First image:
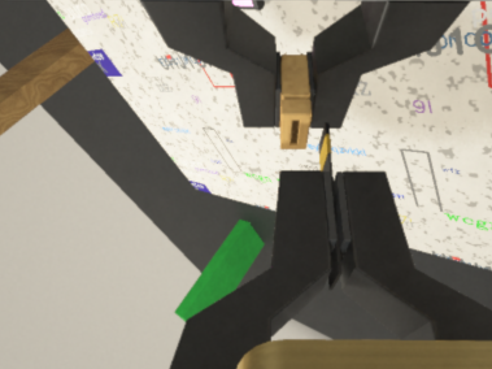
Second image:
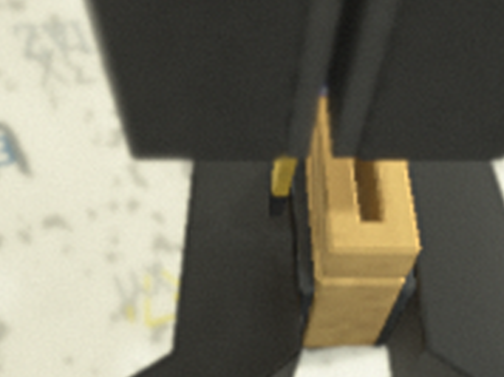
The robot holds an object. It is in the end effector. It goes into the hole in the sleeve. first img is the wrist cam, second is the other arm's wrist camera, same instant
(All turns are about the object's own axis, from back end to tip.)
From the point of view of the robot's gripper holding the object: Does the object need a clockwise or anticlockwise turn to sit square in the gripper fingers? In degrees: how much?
4° anticlockwise
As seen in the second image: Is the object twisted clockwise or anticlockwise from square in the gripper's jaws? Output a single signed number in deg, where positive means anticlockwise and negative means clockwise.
-4
